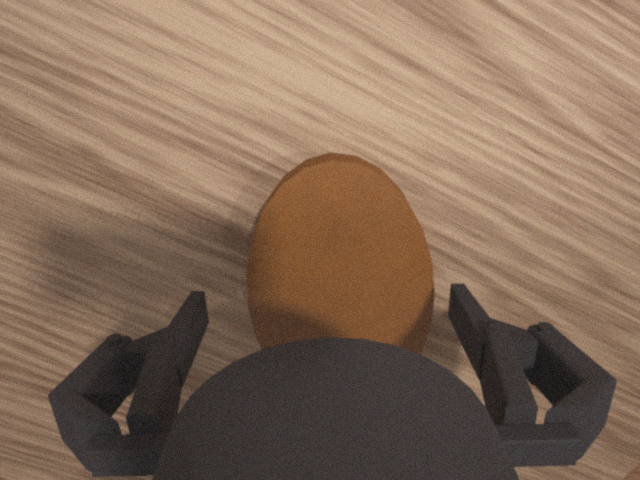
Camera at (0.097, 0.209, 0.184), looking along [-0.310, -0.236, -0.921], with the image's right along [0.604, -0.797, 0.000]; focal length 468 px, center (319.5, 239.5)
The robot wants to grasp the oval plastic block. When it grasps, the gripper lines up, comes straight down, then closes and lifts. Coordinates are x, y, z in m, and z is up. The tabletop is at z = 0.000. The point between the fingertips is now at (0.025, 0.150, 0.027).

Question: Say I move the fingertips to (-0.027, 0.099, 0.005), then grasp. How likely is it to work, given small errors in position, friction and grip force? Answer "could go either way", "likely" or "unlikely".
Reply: unlikely

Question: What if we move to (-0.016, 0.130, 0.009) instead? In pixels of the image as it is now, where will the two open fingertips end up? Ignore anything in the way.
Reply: (205, 370) and (410, 364)

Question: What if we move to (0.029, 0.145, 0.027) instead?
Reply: (223, 307) and (466, 300)

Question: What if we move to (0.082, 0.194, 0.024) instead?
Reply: (185, 116) and (468, 107)

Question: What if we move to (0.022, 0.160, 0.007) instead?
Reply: (194, 275) and (415, 269)
